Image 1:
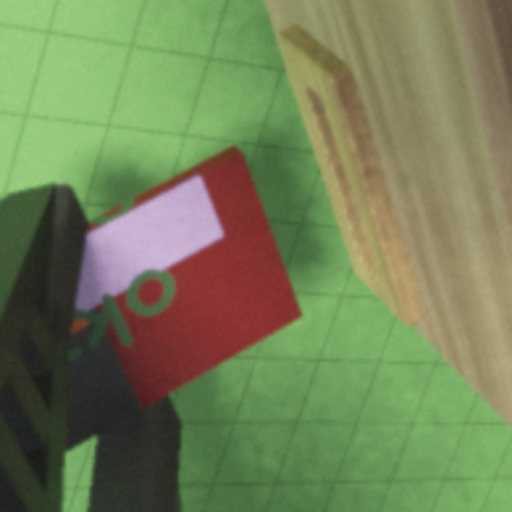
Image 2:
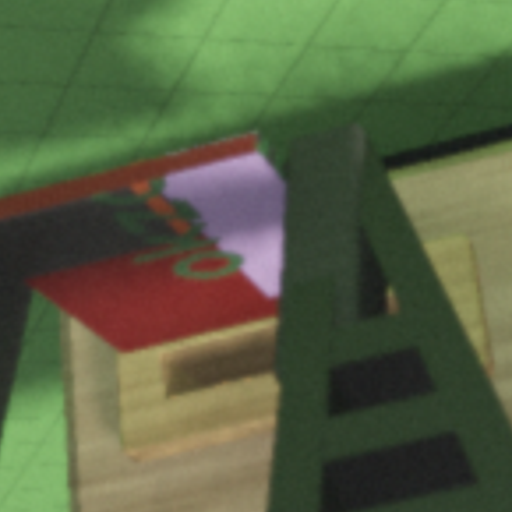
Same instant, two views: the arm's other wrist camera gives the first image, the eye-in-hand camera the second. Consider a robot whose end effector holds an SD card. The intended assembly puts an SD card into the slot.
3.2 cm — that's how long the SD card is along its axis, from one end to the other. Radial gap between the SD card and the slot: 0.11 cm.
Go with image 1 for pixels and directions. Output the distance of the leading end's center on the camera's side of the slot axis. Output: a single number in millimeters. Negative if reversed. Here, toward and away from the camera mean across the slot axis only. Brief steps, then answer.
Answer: Image 1: leading end at (270, 233), slot at (342, 185)
Image 2: leading end at (249, 313), slot at (294, 342)
Let g be the gap along the axis, d the offset away from image 1's camera, and s the offset downward in image 1
s ≈ 0.8 mm
In image 1 it looks 9.5 mm out along the axis: 0.97 g + 0.25 d = 9.5
In image 2 it looks 4.7 mm out along the axis: 0.43 g + 0.9 d = 4.7
Solving: g = 9.6 mm, d = 0.6 mm
So: -0.6
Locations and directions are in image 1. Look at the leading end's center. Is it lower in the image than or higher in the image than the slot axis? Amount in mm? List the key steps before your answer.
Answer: Leading end at (270, 233), slot at (342, 185)
Gap along the axis ≈ 9.7 mm
Pushed straight in, it lands at (345, 192)
Its miss has a component of 7.3 px toward the bottom of the picture
Scale that way ≈ 8.94 px/mm
Offset = 7.3 / 8.94 = 0.8 mm
So: lower, 0.8 mm
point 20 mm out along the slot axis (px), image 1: (186, 271)
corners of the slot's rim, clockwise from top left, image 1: (302, 82), (321, 98), (380, 281), (362, 262)
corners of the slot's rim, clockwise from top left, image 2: (160, 352), (426, 287), (433, 332), (163, 397)
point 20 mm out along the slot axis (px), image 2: (220, 272)
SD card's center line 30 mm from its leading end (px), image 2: (117, 191)
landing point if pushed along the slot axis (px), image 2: (284, 345)
